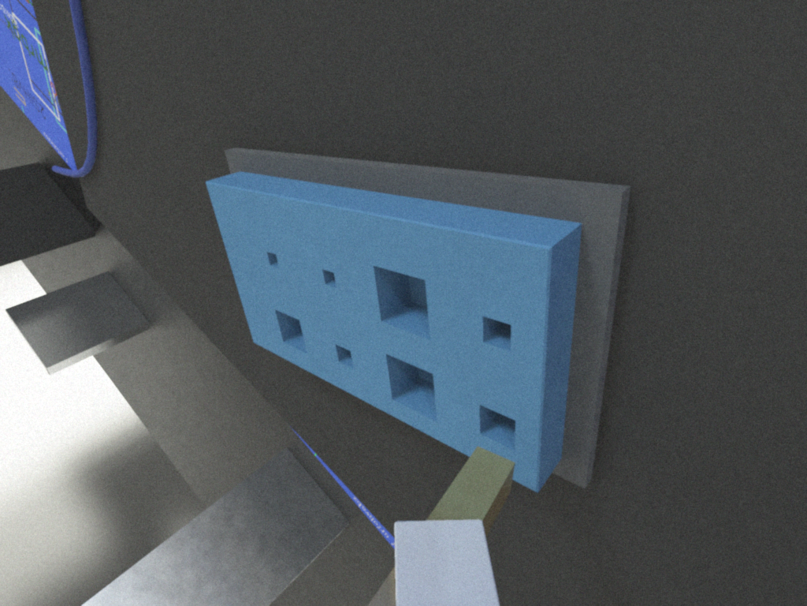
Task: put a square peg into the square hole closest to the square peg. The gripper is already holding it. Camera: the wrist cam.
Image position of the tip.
(493, 468)
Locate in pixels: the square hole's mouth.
(497, 427)
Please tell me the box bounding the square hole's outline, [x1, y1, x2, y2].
[479, 404, 515, 450]
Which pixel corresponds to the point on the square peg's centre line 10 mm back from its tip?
(477, 496)
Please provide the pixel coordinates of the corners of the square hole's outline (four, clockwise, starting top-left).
(479, 404), (515, 420), (514, 450), (480, 434)
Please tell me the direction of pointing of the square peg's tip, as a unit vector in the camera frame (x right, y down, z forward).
[0.54, -0.38, 0.75]
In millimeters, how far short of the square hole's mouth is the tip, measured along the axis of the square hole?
14.0 mm
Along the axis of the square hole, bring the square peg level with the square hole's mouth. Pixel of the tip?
(520, 435)
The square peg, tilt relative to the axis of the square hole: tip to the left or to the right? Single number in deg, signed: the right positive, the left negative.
-5.1
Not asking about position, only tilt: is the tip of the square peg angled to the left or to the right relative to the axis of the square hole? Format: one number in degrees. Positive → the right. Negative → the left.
-5.1
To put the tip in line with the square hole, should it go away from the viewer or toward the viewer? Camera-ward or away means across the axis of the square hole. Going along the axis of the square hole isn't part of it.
away
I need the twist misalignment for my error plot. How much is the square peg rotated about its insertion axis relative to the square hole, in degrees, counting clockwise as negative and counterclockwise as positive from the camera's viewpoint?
-4.1°
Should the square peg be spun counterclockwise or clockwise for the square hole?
Counterclockwise
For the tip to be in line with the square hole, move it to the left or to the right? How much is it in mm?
6.1 mm left
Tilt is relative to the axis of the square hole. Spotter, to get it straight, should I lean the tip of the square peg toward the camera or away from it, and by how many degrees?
Toward the camera, 7.9°
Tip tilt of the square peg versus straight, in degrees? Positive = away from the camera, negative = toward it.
+7.9°
